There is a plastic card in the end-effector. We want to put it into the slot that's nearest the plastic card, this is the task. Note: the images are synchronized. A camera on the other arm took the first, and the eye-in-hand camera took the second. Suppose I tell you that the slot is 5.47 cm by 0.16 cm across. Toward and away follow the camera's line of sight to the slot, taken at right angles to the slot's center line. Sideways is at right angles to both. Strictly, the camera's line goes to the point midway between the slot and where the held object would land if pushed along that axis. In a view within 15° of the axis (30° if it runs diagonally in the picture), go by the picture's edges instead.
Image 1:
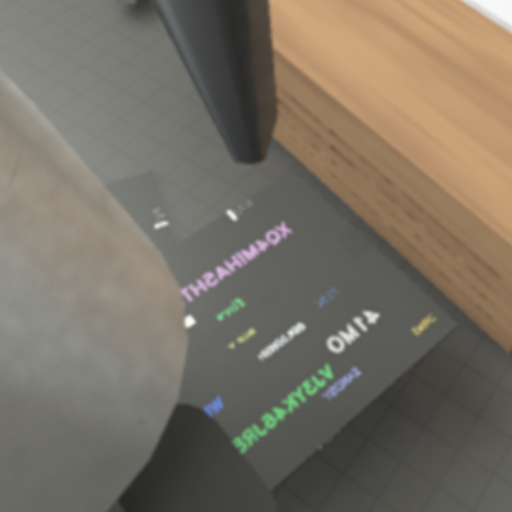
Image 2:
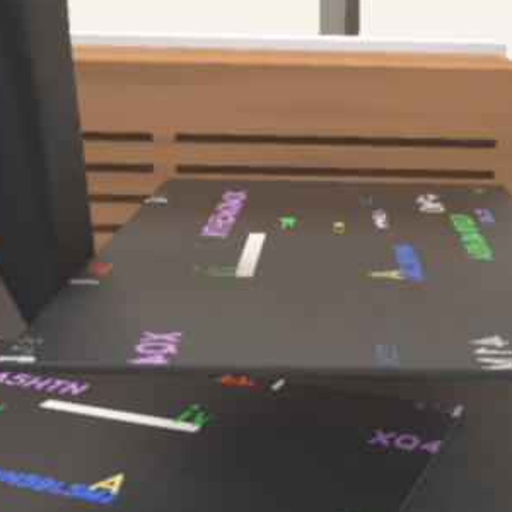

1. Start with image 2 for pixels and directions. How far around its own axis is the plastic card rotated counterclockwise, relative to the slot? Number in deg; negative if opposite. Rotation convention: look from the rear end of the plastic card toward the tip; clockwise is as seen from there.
0.0
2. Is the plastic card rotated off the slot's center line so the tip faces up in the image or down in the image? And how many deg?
0.0°
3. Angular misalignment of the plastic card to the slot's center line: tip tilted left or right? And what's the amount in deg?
0.0°
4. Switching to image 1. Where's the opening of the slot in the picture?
(408,214)
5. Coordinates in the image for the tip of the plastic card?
(370,241)
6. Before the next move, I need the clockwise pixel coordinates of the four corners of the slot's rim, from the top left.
(332,145), (495,288), (494,292), (333,150)
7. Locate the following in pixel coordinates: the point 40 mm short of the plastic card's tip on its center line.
(213,358)
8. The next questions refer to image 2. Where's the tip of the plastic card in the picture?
(335,183)
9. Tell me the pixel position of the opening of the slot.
(335,172)
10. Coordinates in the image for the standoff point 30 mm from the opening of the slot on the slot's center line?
(335,206)
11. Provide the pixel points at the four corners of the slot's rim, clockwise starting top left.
(180,164), (490,170), (490,179), (180,173)
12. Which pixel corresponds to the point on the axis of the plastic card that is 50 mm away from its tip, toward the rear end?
(334,261)
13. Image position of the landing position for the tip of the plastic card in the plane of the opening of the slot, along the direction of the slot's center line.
(335,172)
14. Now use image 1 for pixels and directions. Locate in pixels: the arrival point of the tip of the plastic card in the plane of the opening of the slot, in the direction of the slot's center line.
(408,214)
